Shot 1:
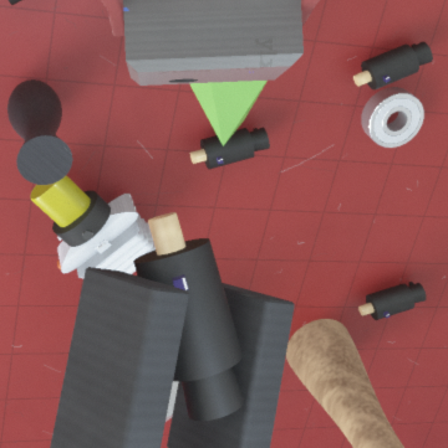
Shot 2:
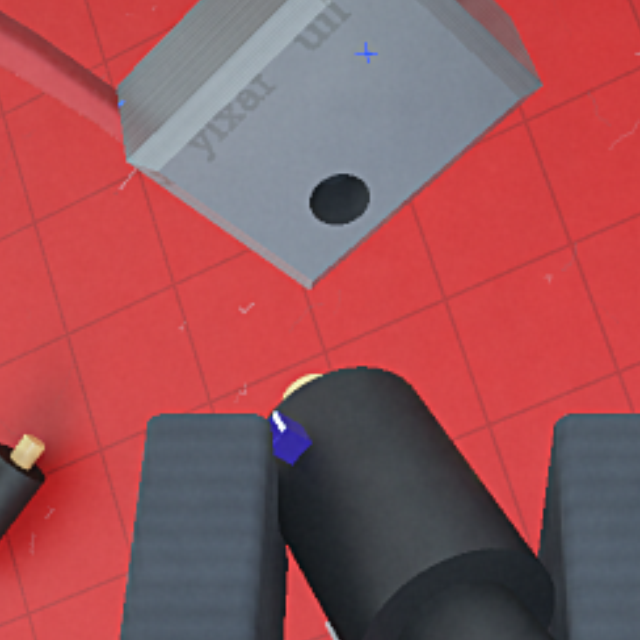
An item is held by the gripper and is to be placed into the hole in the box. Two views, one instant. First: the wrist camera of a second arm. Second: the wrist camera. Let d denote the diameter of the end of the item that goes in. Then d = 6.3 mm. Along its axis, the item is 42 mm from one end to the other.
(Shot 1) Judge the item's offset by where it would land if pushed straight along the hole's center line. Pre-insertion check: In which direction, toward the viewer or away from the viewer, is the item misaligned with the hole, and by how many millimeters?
Toward the viewer, 5.2 mm

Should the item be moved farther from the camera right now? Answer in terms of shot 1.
Yes

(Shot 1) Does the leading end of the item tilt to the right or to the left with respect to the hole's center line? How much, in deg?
Left, 13 degrees

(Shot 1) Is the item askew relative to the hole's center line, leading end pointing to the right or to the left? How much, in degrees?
Left, 13 degrees

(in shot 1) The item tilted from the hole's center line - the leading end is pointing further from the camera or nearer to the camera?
Nearer

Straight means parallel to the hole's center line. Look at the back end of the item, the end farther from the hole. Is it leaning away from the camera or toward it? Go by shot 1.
Away
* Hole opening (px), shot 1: (183, 80)
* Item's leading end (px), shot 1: (161, 216)
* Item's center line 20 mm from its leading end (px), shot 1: (187, 307)
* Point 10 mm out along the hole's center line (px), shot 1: (185, 126)
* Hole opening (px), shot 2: (339, 200)
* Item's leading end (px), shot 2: (311, 400)
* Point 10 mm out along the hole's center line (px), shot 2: (356, 258)
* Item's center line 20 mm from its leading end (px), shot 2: (395, 533)
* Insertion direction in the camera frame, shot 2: [-0.20, -0.73, 0.65]
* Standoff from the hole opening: 29.2 mm
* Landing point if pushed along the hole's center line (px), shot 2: (267, 210)
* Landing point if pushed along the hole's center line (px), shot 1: (156, 79)
